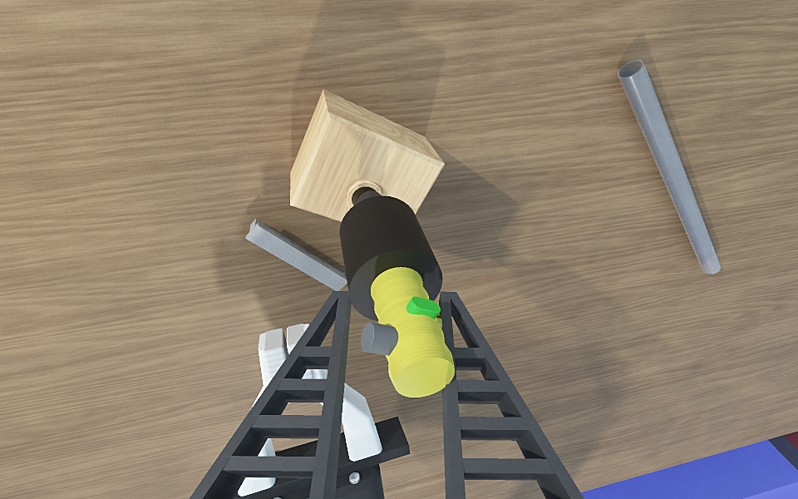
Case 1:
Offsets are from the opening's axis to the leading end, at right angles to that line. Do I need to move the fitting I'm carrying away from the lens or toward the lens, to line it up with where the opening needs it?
I need to move it away from the lens.
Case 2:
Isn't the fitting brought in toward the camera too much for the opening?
Yes
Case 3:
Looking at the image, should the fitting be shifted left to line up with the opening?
Yes
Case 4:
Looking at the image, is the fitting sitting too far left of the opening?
No
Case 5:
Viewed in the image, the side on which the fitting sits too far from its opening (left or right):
Right
